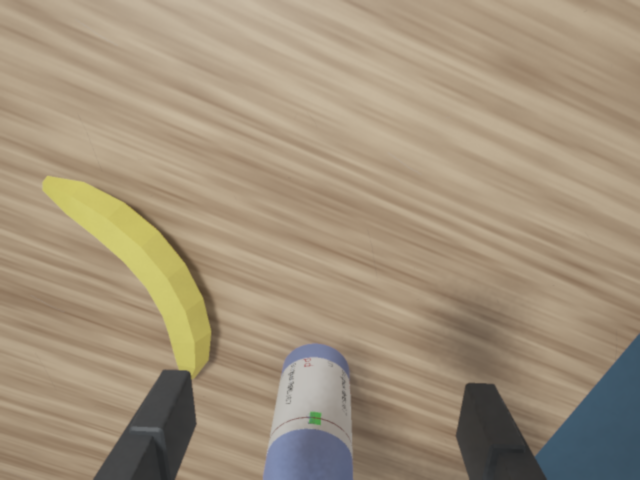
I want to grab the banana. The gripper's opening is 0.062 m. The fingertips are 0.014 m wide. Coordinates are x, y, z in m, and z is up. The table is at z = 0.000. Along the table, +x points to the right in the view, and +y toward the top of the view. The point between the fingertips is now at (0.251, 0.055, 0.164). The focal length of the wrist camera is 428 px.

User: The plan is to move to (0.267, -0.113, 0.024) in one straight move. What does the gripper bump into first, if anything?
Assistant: The bottle

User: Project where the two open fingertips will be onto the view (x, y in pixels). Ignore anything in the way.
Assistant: (307, 443) and (398, 448)

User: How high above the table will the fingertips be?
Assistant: 0.024 m
